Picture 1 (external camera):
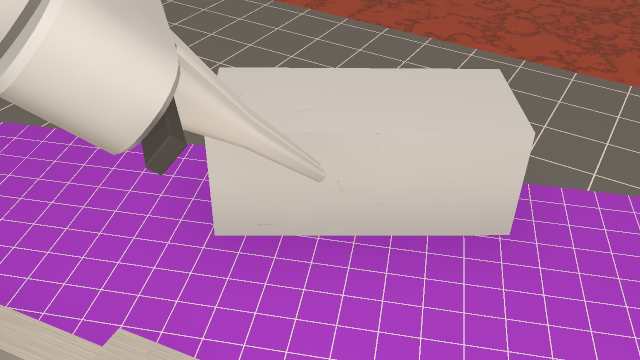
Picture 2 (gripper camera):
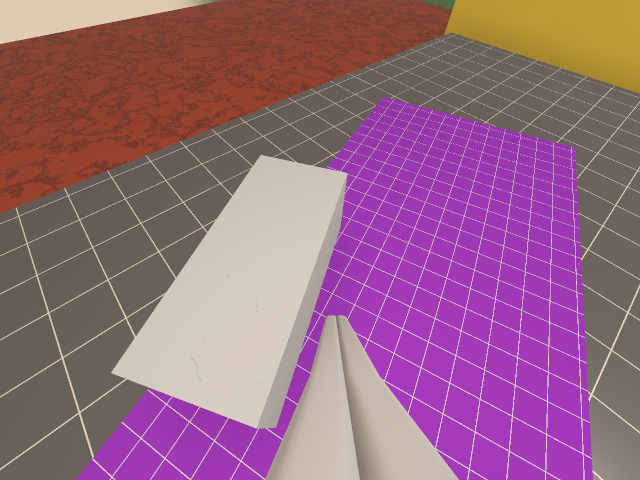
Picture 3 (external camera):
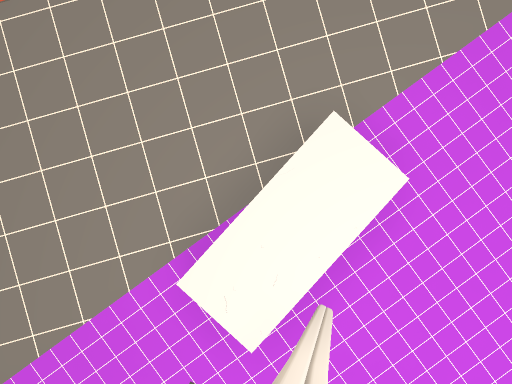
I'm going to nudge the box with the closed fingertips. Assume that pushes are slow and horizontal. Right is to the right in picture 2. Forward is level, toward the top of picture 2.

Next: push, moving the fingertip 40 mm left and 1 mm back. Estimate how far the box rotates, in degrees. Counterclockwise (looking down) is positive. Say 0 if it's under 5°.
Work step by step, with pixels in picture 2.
The push goes from (335, 319) to (255, 319).
In picture 2, it goes mostly left.
The center of mass is at (267, 273). Projected to the push's height, it's at (262, 257).
The push's line passes below the center of mass.
Pushing left, below the center of mass, turns it clockwise.
Answer: -17

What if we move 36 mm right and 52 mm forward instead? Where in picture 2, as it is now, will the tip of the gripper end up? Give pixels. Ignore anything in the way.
(392, 235)

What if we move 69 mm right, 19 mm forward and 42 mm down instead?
(433, 312)
